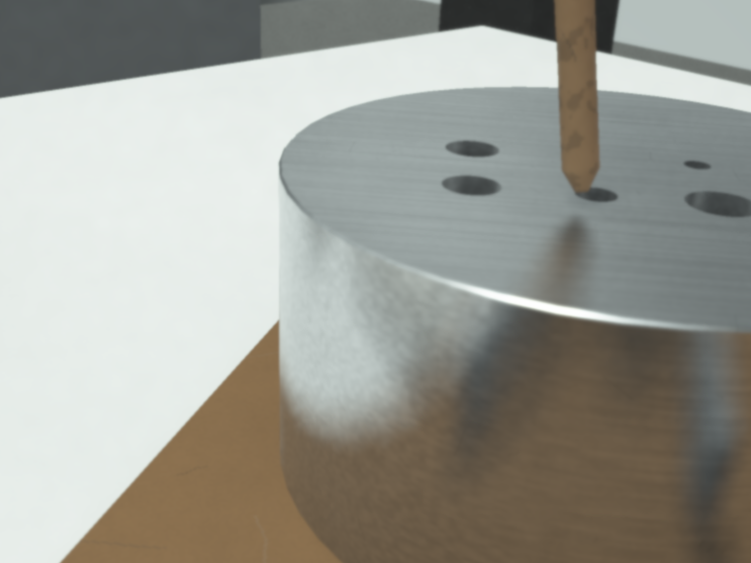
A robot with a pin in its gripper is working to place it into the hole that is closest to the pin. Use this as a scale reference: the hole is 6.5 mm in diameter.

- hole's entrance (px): (596, 194)
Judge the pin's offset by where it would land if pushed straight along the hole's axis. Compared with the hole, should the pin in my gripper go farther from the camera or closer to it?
It should go farther from the camera.
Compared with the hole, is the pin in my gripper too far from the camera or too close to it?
It's too close to the camera.
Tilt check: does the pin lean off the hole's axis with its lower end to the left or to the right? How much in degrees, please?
right, 10°
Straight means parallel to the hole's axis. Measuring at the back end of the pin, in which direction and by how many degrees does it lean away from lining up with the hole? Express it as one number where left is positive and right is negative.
+10°
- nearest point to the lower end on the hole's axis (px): (598, 180)
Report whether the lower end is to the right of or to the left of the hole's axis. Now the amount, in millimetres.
left, 2 mm
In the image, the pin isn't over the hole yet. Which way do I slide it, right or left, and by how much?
Right, 2 mm
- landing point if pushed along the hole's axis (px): (579, 206)
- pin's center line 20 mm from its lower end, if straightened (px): (601, 50)
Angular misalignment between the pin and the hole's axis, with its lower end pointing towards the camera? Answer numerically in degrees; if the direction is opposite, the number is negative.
10
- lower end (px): (581, 191)
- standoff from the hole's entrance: 2 mm
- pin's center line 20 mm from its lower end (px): (576, 48)
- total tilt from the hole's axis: 14°
